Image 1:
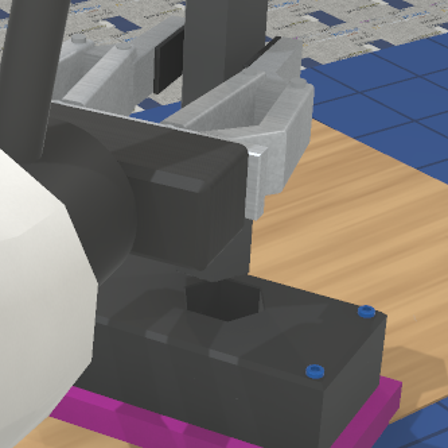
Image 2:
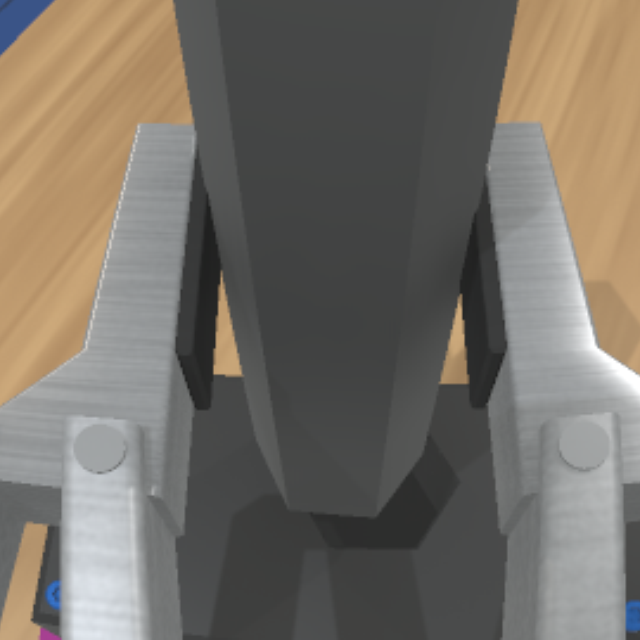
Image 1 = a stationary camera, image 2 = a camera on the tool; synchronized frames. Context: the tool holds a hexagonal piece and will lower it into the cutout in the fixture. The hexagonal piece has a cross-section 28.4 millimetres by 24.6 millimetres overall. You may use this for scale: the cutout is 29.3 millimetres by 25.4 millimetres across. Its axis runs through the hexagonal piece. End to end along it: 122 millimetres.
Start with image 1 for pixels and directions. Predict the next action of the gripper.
Roll the hexagonal piece 3° anticlockwise, as seen from its top. Move the hexagonal piece 4.9 mm to the right and 4.9 mm toward the viewer. Then slide it straight in.
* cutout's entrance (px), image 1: (224, 298)
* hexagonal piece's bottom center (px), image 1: (211, 262)
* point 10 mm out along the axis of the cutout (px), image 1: (225, 272)
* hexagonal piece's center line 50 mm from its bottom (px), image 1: (219, 124)
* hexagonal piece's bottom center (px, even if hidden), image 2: (339, 448)
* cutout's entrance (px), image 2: (375, 480)
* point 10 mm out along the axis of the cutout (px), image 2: (377, 464)
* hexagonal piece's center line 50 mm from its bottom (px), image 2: (339, 323)
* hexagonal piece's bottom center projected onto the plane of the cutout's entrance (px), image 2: (338, 467)
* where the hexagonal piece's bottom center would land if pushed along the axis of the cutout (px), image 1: (210, 290)

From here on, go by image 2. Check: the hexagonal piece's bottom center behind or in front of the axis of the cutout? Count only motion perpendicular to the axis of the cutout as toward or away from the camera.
behind

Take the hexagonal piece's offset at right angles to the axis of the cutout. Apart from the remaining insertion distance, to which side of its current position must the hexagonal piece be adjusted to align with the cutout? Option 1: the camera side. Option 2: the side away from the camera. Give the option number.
1
